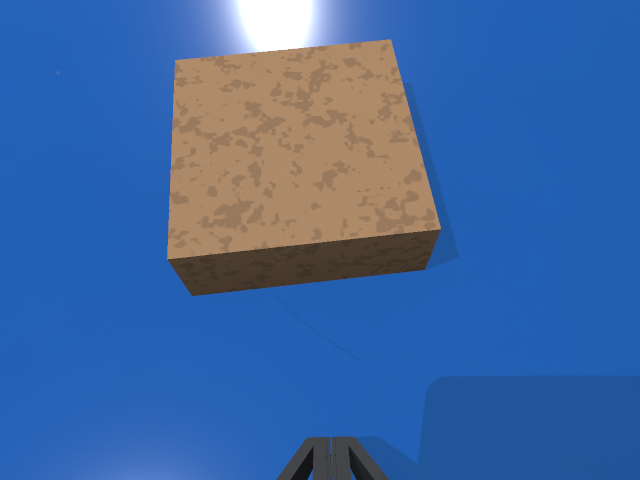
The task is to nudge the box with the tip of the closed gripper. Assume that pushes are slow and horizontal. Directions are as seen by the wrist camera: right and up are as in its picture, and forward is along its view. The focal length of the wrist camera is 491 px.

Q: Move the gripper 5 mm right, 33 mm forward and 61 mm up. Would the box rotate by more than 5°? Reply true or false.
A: true

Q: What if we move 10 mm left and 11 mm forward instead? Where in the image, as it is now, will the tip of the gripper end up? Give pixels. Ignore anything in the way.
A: [287, 425]
